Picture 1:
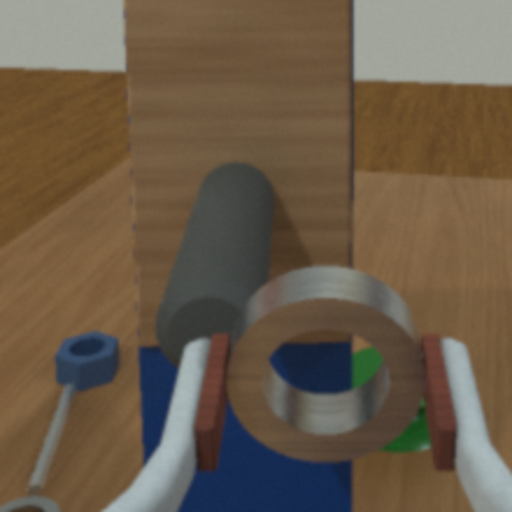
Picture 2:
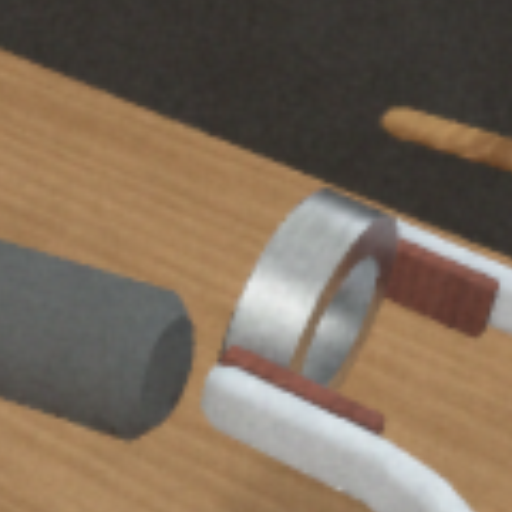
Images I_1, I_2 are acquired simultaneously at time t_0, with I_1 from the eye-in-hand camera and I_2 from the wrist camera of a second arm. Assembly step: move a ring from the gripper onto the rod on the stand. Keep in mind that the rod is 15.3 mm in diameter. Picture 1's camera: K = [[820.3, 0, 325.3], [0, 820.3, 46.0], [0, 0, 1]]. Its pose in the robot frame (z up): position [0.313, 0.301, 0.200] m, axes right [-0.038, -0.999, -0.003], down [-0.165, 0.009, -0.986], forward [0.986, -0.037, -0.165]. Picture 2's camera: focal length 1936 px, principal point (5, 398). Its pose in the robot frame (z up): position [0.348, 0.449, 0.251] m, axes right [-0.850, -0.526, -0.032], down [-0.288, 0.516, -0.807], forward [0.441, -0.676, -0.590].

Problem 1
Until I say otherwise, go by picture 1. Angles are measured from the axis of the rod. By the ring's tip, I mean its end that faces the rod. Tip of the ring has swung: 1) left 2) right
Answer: 2
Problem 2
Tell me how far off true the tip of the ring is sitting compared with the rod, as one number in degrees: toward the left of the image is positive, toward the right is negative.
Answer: -2°
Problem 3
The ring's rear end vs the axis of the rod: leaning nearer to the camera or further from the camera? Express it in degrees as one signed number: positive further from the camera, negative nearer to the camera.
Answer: 9
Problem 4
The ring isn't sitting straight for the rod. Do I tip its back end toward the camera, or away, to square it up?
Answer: Toward
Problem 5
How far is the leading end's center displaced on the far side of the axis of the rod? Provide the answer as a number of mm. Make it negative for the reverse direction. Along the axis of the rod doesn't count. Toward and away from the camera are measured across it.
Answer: -1.4
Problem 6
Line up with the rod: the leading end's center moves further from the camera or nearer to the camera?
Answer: further
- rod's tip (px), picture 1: (209, 335)
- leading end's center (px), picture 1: (325, 346)
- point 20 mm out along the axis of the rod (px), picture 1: (190, 425)
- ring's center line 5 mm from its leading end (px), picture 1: (325, 371)
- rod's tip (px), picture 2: (168, 371)
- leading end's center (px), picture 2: (276, 301)
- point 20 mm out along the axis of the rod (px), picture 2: (361, 433)
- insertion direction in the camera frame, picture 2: [-0.85, -0.29, 0.44]
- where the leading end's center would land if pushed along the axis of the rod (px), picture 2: (241, 291)
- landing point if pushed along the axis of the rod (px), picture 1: (324, 330)
